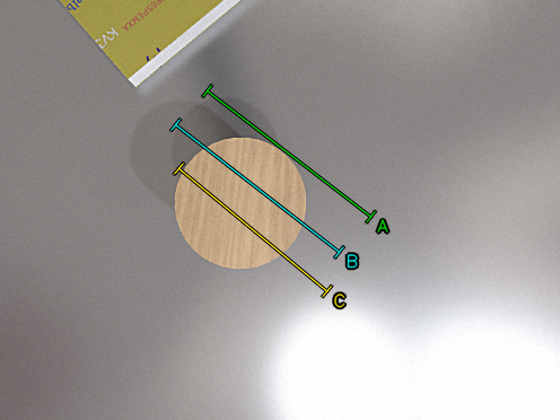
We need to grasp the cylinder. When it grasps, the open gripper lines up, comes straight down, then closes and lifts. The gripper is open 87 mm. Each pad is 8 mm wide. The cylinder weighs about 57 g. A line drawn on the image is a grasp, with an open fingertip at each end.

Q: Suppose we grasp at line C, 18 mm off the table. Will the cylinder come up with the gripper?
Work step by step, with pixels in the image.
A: Open fingertips: (178, 168) and (327, 291)
Way in: clear.
The fingers overlap it by 33 mm from their tips.
Width at the pads: 48 mm
Once gripped, the pads press on it about 10° from head-on.
Weight: about 57 g
Center of mass: (245, 205), 7 mm horizontally from the middle of where it's gripped
The pads can hold that.
Answer: Yes
